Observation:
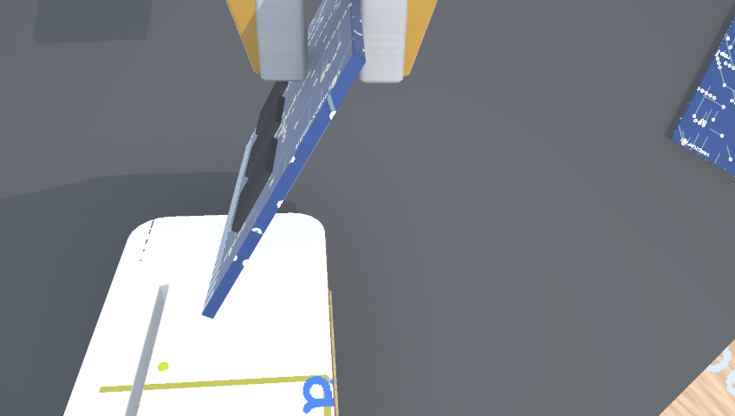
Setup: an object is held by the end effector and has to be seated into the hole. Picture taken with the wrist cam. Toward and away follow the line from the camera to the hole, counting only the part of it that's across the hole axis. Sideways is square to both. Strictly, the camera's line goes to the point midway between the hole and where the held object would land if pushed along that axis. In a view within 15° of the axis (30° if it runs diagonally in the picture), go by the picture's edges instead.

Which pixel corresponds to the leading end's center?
[232, 216]
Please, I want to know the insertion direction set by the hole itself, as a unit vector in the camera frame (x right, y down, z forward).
[-0.03, 0.81, 0.58]
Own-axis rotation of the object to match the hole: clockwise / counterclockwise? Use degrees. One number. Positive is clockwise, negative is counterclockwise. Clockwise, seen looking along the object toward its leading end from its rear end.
-3.4
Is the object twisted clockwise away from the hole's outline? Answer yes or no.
Yes
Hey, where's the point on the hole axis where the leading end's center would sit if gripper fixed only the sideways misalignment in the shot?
[102, 225]
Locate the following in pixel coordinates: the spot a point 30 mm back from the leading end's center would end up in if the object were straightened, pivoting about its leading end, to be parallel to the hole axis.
[209, 39]
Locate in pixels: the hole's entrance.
[142, 368]
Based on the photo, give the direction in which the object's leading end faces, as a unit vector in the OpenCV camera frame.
[-0.50, 0.73, 0.47]
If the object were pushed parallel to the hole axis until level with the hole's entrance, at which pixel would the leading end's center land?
[250, 357]
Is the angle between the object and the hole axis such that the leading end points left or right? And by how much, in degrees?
left, 27.5°
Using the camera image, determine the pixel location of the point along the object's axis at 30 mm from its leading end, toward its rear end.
[316, 64]
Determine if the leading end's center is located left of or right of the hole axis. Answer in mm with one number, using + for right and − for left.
20.0
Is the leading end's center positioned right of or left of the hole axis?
right
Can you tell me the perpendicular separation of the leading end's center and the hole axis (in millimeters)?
20.5 mm
